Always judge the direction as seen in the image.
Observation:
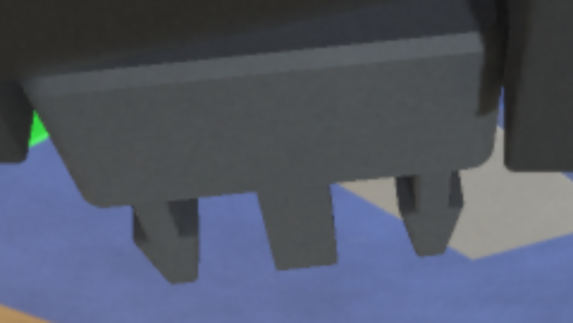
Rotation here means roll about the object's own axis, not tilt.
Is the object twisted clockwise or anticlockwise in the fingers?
anticlockwise
